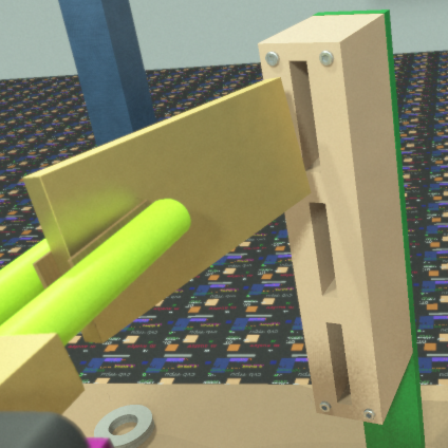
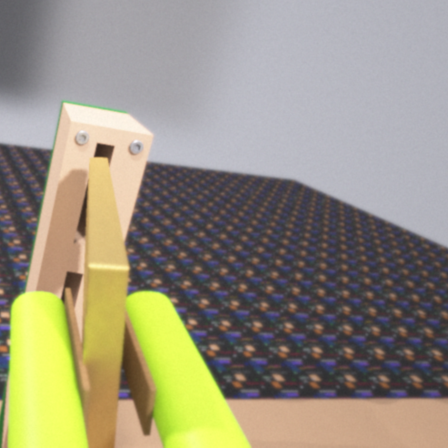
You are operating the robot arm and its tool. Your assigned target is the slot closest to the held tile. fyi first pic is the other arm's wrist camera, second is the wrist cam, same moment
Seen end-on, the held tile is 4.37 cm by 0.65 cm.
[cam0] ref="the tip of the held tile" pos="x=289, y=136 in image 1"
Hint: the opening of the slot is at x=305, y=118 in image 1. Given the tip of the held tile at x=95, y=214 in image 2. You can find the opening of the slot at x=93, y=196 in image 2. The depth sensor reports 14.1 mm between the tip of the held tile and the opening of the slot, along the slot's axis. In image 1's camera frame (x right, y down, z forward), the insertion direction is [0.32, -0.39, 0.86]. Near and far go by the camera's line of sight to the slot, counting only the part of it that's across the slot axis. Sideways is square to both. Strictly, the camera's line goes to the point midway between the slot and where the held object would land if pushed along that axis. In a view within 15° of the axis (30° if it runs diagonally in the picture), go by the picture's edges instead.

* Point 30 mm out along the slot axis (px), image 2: x=103, y=225
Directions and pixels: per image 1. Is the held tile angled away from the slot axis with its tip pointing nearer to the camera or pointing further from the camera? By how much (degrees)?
4° nearer
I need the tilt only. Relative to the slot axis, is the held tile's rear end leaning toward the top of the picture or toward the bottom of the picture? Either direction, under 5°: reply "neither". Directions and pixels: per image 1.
Up
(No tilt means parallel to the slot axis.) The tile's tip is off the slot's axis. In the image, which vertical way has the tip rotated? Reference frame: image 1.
Down
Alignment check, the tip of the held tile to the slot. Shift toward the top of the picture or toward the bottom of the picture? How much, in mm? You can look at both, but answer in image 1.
1.5 mm up
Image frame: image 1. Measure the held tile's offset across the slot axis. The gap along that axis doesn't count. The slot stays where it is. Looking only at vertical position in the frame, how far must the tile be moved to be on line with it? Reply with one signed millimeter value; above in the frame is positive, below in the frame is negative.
+1.5 mm
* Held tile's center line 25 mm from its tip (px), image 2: x=96, y=236
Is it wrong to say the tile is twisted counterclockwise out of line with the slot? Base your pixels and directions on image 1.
No
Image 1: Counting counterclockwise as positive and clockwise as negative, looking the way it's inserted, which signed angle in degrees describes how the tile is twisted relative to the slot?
10°
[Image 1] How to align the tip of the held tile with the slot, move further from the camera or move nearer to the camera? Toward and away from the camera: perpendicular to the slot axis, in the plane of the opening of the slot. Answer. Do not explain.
Nearer
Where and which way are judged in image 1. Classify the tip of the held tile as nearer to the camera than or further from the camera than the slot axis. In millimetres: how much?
1.7 mm further
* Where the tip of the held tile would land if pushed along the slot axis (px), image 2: x=90, y=201
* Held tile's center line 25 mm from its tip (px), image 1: x=248, y=159
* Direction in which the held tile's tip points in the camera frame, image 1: [0.44, -0.33, 0.83]
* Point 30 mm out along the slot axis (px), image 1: x=269, y=147
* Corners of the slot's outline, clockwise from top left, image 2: x=96, y=142, x=114, y=145, x=89, y=246, x=73, y=243
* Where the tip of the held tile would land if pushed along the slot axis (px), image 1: x=305, y=123
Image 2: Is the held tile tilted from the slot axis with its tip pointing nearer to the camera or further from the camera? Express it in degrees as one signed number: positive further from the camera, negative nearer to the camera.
+6
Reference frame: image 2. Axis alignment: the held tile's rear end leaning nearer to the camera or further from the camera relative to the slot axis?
Nearer
